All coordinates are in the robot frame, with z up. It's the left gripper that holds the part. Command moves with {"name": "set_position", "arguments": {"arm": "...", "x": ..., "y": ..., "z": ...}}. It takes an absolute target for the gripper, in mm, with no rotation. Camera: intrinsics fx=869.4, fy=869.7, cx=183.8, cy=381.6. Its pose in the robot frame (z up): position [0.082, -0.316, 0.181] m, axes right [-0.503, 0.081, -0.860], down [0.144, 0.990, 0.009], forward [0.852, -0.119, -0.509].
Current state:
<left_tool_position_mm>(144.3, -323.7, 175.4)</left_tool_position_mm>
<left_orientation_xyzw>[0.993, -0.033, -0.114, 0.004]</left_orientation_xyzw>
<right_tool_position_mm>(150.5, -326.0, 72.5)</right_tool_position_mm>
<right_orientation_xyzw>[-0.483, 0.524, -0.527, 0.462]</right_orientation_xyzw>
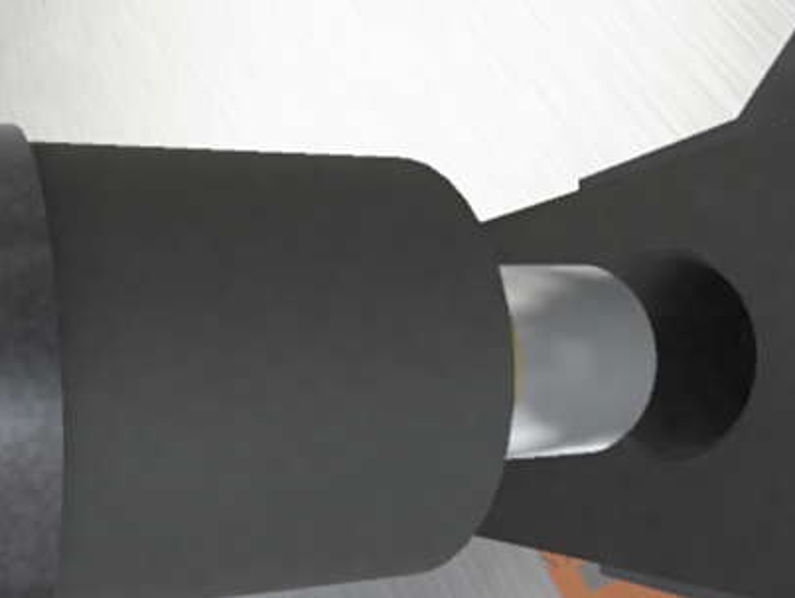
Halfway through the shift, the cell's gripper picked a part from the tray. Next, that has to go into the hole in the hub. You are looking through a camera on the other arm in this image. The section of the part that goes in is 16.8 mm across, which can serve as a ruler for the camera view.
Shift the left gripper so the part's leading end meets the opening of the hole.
{"name": "set_position", "arguments": {"arm": "left", "x": 142.3, "y": -323.7, "z": 166.8}}
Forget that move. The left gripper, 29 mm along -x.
{"name": "set_position", "arguments": {"arm": "left", "x": 115.3, "y": -323.7, "z": 175.4}}
